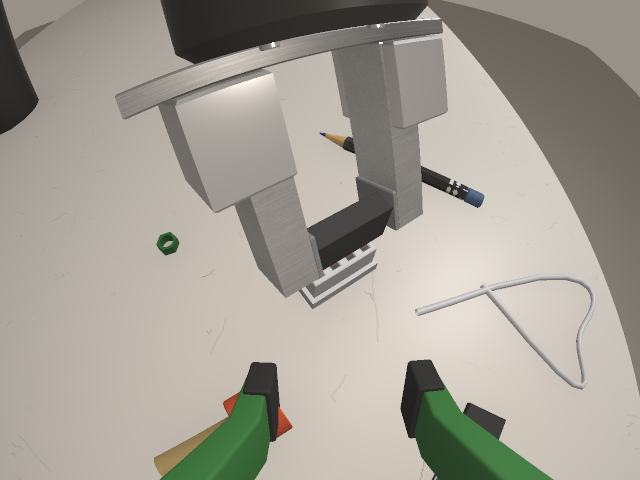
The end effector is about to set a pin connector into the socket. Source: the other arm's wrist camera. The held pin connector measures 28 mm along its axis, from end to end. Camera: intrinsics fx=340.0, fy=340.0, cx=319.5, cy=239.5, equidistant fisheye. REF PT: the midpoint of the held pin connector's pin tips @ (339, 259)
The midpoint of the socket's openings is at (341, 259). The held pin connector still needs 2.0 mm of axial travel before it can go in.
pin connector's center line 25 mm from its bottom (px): (348, 222)
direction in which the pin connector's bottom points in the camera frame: [-0.07, 0.54, 0.84]
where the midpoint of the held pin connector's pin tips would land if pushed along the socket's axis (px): (339, 261)

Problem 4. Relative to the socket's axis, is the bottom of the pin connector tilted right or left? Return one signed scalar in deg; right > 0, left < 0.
-1

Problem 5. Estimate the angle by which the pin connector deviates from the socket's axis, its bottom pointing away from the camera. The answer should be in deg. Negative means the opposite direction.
1

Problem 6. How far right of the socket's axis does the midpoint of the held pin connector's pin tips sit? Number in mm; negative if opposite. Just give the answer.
-0.7

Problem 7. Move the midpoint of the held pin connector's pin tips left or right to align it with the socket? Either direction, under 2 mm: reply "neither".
neither

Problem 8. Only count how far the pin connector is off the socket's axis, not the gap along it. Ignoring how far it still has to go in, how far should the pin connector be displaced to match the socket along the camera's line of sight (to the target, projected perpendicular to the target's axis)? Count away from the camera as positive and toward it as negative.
+1.2 mm

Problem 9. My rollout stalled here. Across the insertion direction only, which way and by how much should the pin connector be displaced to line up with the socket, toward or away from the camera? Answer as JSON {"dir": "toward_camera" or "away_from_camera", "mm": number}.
{"dir": "away_from_camera", "mm": 1.2}
